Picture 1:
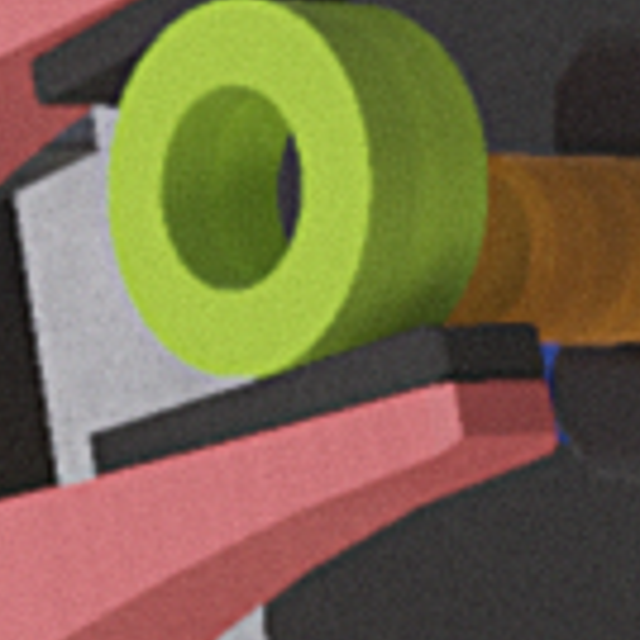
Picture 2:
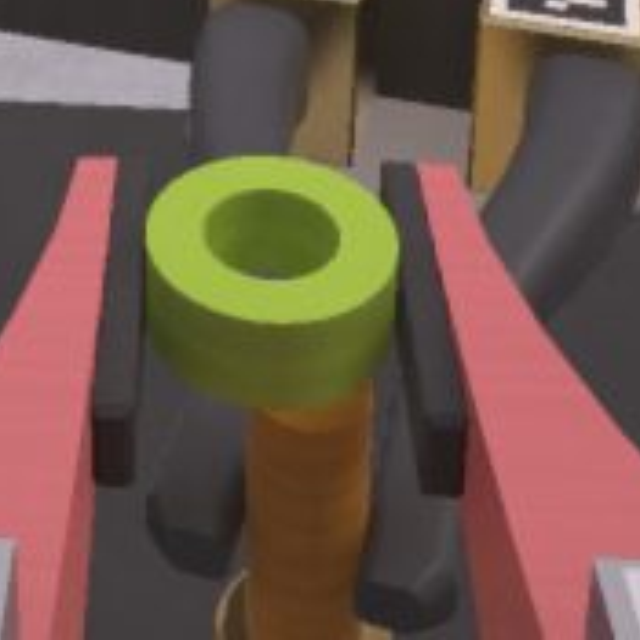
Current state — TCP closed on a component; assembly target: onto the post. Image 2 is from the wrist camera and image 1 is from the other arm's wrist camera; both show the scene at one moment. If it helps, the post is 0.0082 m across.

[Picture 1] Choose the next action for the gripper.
Move the component 2.5 mm down in the image and 1.6 mm toward the camera. Then guide it straight on.
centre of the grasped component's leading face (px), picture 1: (348, 189)
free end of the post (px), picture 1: (469, 249)
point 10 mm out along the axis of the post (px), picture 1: (281, 248)
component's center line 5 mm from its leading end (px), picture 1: (256, 188)
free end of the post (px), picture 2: (310, 371)
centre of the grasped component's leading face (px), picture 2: (268, 317)
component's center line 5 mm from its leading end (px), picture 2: (270, 251)
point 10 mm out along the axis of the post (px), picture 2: (313, 246)
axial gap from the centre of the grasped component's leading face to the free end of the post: 5.1 mm
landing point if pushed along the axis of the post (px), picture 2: (267, 381)
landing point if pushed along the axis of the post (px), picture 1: (442, 191)
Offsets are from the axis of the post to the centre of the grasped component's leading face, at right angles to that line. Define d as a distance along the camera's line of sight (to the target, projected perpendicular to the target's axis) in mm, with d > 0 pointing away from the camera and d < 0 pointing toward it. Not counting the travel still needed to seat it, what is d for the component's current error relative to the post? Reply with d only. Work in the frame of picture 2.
-1.0
